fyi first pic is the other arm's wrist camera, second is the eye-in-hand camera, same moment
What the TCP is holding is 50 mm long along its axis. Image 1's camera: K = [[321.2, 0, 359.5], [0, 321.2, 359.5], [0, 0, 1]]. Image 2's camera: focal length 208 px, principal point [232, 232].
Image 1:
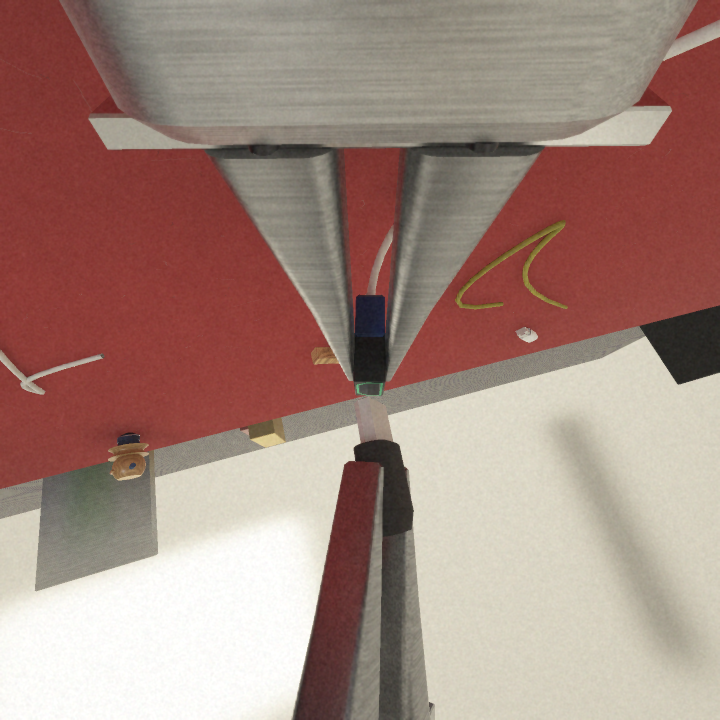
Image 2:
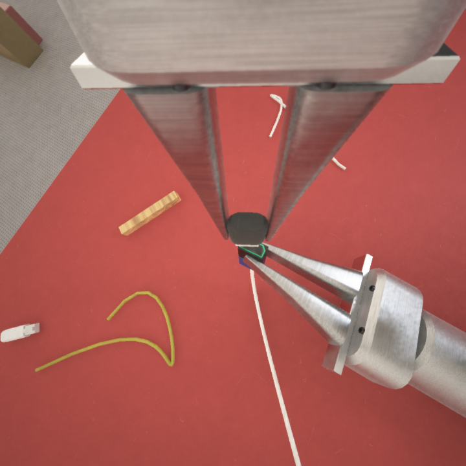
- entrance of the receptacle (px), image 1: [369, 389]
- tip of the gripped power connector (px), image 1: [369, 403]
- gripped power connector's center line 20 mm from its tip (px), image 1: [377, 450]
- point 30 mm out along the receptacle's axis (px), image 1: [368, 464]
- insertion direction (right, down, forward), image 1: [0.02, -0.94, 0.34]
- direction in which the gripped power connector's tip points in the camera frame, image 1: [-0.17, -0.89, 0.43]
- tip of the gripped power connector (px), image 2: [247, 241]
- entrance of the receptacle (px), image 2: [253, 246]
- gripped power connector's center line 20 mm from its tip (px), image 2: [247, 234]
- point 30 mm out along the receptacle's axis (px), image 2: [254, 228]
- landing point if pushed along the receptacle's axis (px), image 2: [247, 244]
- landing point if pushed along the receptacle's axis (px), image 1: [369, 392]
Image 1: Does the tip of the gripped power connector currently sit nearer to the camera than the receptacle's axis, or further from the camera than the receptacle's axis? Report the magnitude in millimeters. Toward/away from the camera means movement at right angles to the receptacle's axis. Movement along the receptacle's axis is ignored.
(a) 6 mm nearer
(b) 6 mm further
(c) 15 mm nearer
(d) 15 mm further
b
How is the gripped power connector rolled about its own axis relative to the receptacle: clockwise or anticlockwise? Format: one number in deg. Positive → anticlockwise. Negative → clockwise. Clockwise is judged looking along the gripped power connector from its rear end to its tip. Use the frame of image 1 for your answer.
25
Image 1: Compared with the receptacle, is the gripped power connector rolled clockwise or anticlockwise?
anticlockwise
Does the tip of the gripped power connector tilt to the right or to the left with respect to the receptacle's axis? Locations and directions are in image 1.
left
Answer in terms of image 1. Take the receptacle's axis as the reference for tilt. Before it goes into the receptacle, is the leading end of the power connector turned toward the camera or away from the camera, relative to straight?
away
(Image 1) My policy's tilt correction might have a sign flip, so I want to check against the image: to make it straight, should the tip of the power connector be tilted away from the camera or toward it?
The tip should be tilted toward the camera.
